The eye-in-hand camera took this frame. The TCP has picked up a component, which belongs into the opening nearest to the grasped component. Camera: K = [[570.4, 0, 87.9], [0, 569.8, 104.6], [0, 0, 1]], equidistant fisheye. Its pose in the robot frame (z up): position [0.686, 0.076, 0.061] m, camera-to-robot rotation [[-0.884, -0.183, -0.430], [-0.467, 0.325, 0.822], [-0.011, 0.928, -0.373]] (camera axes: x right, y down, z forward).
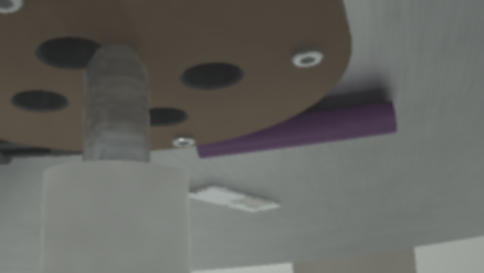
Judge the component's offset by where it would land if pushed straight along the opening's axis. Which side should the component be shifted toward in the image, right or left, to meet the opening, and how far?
Left, 7 mm

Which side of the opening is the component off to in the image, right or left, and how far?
Right, 7 mm

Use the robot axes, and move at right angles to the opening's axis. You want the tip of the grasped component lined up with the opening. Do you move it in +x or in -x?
+x

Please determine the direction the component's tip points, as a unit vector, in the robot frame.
[0.00, 0.00, -1.00]

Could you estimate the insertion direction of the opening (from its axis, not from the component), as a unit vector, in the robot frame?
[0.00, 0.00, -1.00]

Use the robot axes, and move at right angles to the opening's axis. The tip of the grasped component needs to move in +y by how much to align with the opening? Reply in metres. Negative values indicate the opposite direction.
+0.004

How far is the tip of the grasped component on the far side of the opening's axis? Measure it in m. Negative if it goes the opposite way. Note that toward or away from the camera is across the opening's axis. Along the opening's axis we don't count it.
0.000

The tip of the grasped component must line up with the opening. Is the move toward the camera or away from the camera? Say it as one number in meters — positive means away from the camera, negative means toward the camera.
0.000

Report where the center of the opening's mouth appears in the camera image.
x=71, y=54

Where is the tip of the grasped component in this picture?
x=115, y=54

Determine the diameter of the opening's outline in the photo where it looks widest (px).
65 px

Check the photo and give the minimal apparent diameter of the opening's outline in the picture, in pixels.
29 px

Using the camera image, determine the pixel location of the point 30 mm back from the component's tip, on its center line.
x=116, y=247

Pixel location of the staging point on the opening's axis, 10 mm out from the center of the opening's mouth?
x=69, y=113

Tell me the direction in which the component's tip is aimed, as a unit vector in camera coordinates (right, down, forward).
[0.01, -0.93, 0.37]

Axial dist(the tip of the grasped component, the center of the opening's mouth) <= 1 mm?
Yes

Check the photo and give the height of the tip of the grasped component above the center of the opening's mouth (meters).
0.000 m

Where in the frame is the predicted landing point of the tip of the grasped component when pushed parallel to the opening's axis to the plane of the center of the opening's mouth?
x=115, y=53

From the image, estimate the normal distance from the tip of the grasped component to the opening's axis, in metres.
0.007 m
